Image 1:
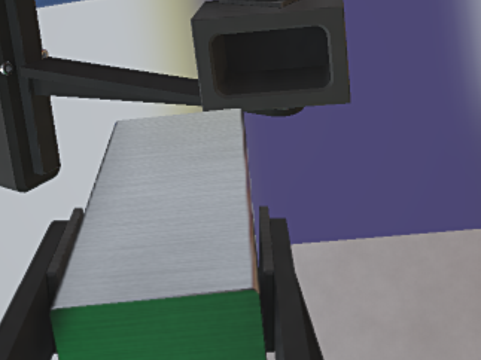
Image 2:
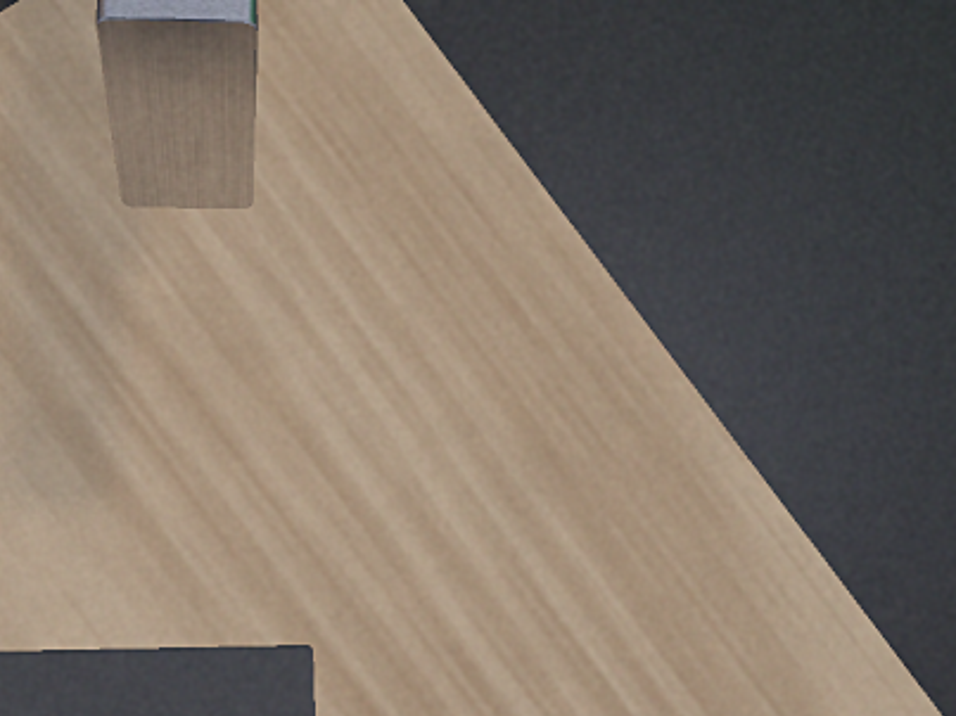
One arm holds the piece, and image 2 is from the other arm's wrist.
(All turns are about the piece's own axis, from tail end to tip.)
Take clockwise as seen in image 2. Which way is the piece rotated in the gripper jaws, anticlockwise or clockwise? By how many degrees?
Clockwise, 5°
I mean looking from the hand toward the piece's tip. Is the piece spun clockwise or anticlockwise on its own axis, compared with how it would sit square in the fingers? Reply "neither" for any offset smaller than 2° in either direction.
Anticlockwise
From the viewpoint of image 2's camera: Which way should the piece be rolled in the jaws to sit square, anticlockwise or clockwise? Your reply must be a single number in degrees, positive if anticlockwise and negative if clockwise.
5
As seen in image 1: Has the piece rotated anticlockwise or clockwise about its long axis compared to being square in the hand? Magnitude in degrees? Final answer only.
Anticlockwise, 5°
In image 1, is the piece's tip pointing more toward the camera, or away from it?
Away
